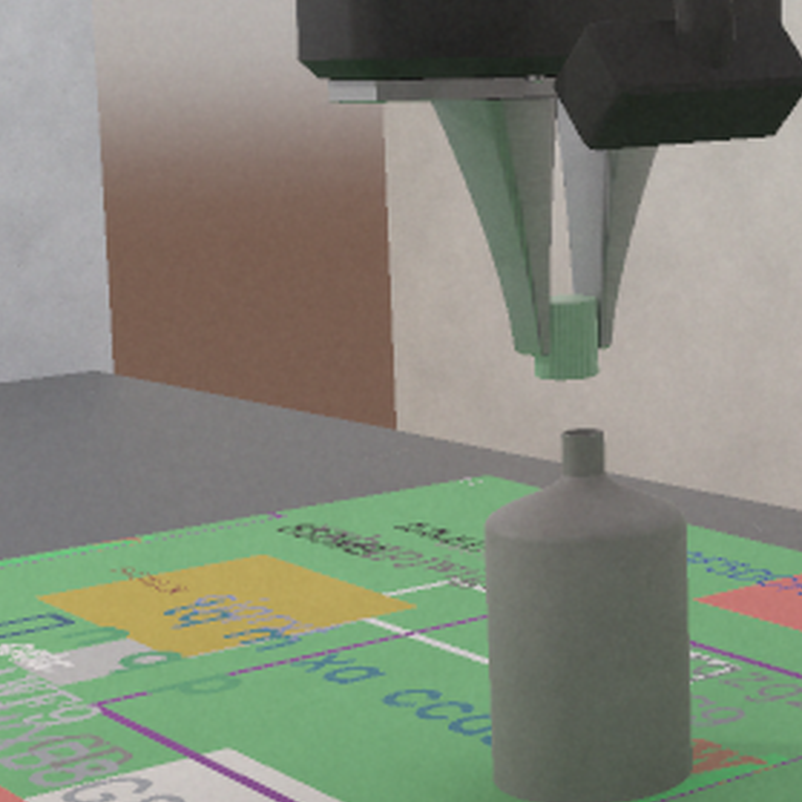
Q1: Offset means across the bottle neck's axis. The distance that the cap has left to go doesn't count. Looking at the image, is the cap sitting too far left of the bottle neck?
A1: Yes
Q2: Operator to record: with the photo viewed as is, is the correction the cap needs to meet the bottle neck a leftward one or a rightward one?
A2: Rightward
